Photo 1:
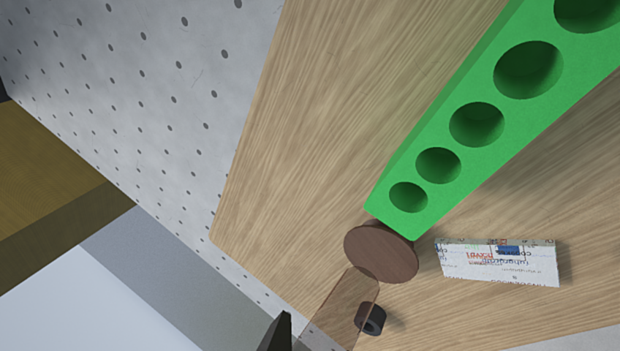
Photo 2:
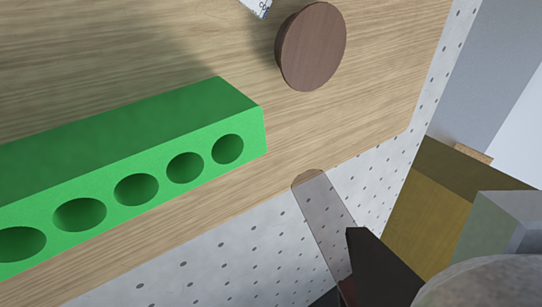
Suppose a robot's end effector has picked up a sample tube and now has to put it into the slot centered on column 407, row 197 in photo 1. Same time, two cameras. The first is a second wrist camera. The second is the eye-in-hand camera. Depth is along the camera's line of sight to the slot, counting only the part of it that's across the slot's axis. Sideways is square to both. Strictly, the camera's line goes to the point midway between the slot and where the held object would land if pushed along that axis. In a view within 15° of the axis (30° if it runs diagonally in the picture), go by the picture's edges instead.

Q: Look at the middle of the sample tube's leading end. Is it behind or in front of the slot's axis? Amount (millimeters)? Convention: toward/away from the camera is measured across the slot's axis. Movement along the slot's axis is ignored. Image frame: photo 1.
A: Behind, 18.7 mm
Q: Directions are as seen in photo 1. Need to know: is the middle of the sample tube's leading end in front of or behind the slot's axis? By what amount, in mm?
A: Behind, 18.7 mm
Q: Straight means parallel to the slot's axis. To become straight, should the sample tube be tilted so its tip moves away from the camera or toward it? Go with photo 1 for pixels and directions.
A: It should be tilted so its tip moves toward the camera.
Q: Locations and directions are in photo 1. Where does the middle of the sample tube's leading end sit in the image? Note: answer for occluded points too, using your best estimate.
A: [361, 282]
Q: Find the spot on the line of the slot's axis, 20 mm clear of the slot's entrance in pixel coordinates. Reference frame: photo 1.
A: [397, 222]
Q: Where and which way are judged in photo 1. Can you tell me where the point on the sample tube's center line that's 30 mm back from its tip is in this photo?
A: [334, 329]
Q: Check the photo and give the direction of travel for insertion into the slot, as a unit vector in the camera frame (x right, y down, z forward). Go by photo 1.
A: [0.46, -0.53, 0.71]
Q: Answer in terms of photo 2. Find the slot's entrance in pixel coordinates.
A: [228, 149]
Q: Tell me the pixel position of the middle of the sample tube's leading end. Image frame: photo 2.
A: [307, 180]
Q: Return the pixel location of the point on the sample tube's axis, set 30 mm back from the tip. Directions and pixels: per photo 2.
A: [338, 237]
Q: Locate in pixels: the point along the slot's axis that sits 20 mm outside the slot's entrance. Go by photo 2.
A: [245, 168]
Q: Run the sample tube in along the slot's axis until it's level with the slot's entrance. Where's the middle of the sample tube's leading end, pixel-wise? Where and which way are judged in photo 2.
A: [257, 135]
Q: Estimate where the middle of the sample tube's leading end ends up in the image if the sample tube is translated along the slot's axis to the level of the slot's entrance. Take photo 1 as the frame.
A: [389, 218]
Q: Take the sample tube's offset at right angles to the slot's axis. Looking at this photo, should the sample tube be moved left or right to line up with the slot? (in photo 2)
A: It should be moved left.
